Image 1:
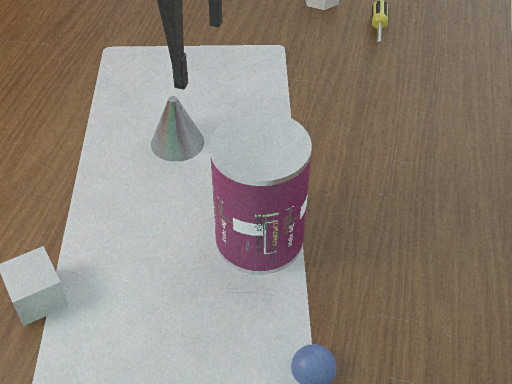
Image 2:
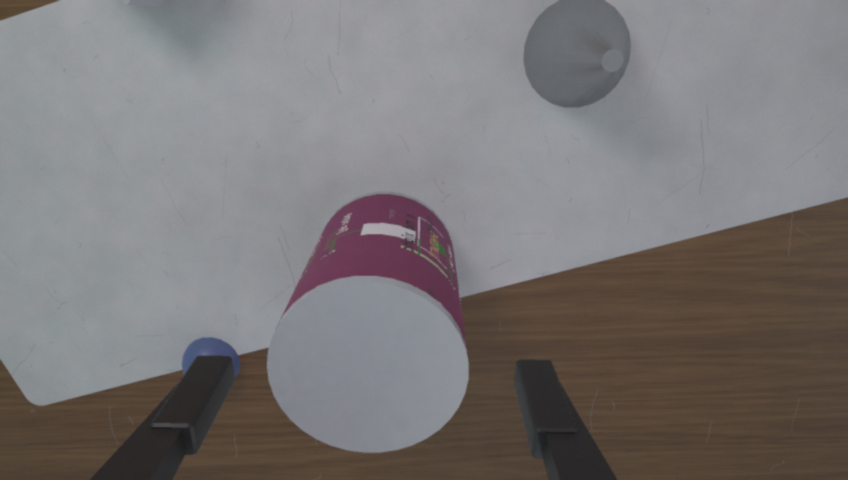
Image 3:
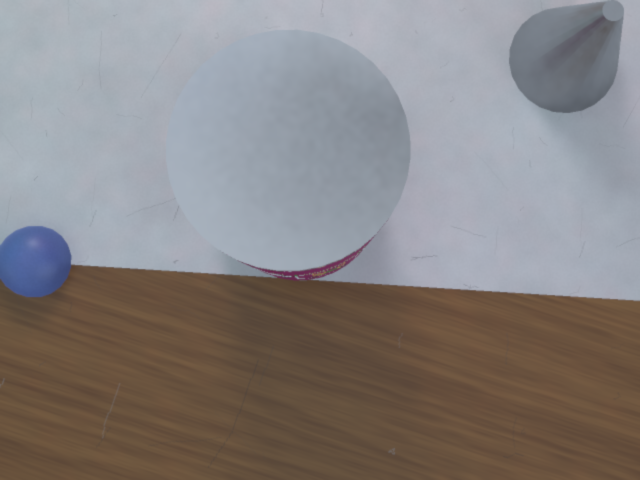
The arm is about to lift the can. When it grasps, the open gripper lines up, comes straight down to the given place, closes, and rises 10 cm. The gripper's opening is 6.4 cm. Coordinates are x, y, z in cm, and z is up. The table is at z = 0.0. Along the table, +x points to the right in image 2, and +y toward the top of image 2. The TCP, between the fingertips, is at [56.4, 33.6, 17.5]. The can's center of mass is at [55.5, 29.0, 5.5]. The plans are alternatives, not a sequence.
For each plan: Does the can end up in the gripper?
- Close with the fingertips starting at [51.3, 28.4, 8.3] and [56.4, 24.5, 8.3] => No.
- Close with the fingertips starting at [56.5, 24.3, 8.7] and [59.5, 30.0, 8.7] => No.
